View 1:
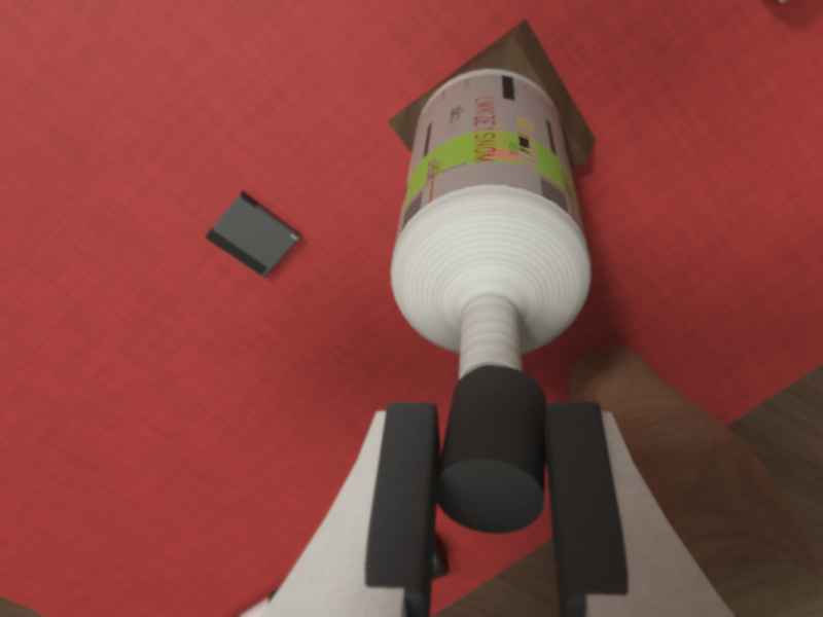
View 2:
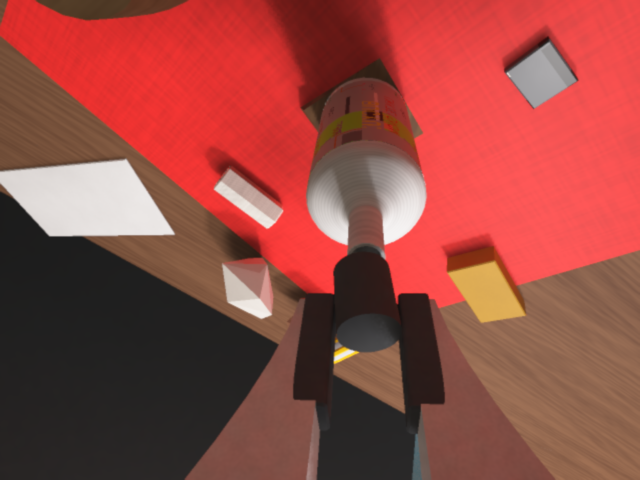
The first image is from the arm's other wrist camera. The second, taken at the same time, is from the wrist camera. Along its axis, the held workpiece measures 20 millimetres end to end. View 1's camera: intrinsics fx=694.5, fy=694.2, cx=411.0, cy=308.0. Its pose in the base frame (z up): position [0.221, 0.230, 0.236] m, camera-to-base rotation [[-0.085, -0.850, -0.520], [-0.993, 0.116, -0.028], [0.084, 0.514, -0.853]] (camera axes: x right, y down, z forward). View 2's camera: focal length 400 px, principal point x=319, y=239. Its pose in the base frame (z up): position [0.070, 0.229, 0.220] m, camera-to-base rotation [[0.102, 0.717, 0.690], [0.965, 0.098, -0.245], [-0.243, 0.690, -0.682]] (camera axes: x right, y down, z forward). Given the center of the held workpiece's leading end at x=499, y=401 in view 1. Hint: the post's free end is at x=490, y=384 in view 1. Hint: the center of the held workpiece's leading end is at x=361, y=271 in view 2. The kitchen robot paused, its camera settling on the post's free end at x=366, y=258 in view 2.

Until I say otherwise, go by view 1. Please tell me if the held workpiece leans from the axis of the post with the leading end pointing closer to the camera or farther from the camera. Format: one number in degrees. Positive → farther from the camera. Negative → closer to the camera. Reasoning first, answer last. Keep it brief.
Leading end at x=499, y=401
10 mm back along its center line: x=494, y=446
If it were straight, that would be at x=500, y=449
The difference has a component of 2.9 px closer to the camera
At about 4.54 px/mm, that's 2.9 / 4.54 = 0.6 mm
Its rear end leans asin(0.6 / 10) = 3° that way, so its leading end points farther from the camera
=> 3

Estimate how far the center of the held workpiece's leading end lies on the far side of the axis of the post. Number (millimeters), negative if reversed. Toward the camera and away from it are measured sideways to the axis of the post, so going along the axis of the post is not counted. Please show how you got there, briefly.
View 1: leading end at x=499, y=401, post at x=490, y=384
View 2: leading end at x=361, y=271, post at x=366, y=258
Let g be the gap along the axis, d the offset away from view 1's camera, and s the offset to the right in view 1
s ≈ 1.3 mm
In view 1 it looks 2.7 mm out along the axis: 0.69 g + 0.72 d - 0.01 s = 2.7
In view 2 it looks 3.4 mm out along the axis: 0.66 g - 0.76 d = 3.4
Solving: g = 4.5 mm, d = -0.6 mm
=> -0.6

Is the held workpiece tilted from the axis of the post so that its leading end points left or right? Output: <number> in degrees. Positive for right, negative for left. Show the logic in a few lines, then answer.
Leading end at x=499, y=401
10 mm back along its center line: x=494, y=446
If it were straight, that would be at x=500, y=449
The difference has a component of 6.2 px left
At about 6.84 px/mm, that's 6.2 / 6.84 = 0.9 mm
Its rear end leans asin(0.9 / 10) = 5° that way, so its leading end points right
=> 5
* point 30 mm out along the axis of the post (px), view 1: x=492, y=544
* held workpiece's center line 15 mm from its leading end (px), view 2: x=367, y=317
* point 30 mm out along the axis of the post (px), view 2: x=367, y=350
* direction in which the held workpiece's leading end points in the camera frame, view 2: [-0.01, -0.66, 0.75]
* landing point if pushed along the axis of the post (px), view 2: x=361, y=260
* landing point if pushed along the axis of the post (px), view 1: x=498, y=381

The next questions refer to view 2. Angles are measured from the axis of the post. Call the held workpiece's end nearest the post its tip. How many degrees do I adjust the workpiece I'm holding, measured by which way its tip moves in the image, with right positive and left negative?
5°

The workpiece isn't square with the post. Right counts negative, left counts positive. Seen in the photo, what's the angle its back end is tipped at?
-5°

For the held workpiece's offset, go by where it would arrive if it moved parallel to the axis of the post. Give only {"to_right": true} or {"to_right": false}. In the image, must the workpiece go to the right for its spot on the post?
{"to_right": true}

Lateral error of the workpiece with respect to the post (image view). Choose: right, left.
Left
